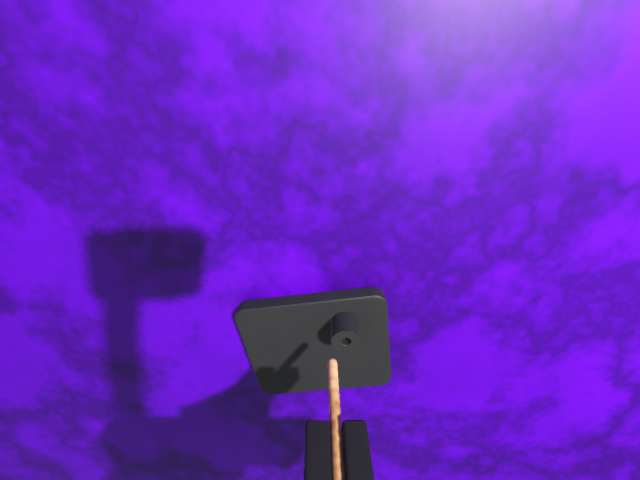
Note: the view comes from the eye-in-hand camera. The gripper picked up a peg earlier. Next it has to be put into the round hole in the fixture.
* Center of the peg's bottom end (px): (332, 359)
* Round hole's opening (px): (346, 341)
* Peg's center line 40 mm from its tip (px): (337, 471)
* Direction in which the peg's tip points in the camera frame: [-0.01, -0.50, 0.86]
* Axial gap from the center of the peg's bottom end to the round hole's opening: 1.12 cm
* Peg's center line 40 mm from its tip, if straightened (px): (335, 468)

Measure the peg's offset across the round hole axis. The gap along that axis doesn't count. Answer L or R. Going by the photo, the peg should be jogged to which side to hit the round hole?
R

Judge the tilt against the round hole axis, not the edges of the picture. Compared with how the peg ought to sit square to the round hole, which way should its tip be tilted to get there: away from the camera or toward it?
Away from the camera

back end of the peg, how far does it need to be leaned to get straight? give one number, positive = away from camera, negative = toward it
-3°

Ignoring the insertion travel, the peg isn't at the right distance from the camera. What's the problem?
It's too close to the camera.

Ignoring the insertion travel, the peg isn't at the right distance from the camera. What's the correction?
Move it farther from the camera.

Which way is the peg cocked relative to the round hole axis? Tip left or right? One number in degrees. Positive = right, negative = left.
-1
